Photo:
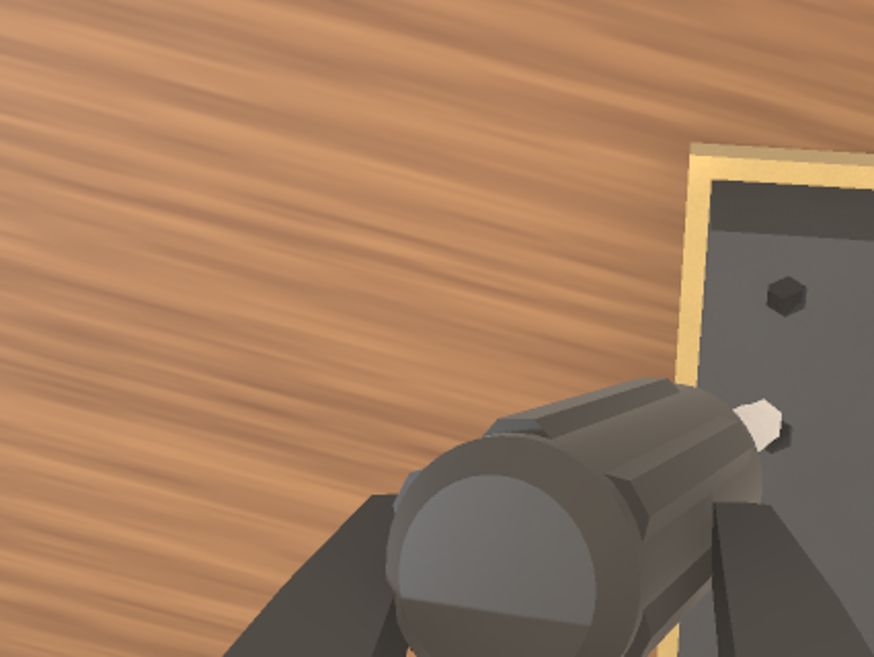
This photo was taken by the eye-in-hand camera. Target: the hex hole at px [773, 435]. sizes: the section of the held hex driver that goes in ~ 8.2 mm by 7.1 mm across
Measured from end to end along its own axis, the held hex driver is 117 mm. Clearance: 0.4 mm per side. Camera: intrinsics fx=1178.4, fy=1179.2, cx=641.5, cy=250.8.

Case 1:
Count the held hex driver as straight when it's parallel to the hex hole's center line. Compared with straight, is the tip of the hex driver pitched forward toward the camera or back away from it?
The tip is pitched back away from the camera.

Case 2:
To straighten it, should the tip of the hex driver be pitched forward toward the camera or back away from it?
The tip should be pitched forward toward the camera.

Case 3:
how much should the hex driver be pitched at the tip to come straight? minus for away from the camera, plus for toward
+22°

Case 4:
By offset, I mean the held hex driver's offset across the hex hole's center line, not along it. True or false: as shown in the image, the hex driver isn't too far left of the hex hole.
False

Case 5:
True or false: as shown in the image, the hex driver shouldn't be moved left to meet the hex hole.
True

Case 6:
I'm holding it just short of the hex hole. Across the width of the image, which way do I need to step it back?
To the right.

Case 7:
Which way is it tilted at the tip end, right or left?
right

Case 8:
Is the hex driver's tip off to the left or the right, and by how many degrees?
The right, 12°

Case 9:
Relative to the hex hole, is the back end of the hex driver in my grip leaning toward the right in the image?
No

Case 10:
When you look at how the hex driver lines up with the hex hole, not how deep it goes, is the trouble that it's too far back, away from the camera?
No
